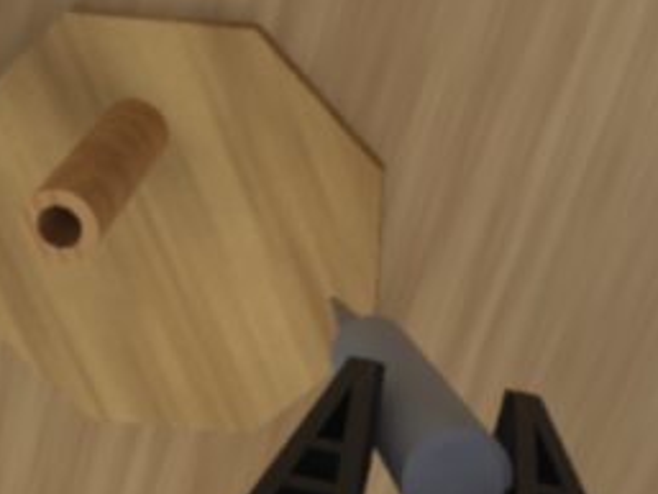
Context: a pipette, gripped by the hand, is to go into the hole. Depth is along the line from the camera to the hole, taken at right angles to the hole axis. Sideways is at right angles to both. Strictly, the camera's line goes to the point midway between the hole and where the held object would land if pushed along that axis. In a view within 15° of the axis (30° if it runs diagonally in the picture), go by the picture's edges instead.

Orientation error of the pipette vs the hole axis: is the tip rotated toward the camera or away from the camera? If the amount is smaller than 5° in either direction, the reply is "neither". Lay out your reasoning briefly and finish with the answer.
Tip at (333, 300)
50 mm back along its center line: (385, 376)
If it were straight, that would be at (275, 471)
The difference has a component of 125.0 px toward the camera
At about 7.81 px/mm, that's 125.0 / 7.81 = 16.0 mm
Its rear end leans asin(16.0 / 50) = 19° that way, so its tip points away from the camera
Answer: away
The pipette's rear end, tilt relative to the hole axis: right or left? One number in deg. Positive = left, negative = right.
-6
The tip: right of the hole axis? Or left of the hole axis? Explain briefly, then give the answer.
Tip at (333, 300), hole at (59, 227)
Gap along the axis ≈ 0.3 mm
Pushed straight in, it lands at (333, 299)
Its miss has a component of 275.0 px right
Scale that way ≈ 7.29 px/mm
Offset = 275.0 / 7.29 = 37.7 mm
Answer: right
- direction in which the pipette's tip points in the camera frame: [-0.20, -0.30, 0.93]
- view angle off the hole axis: 27°
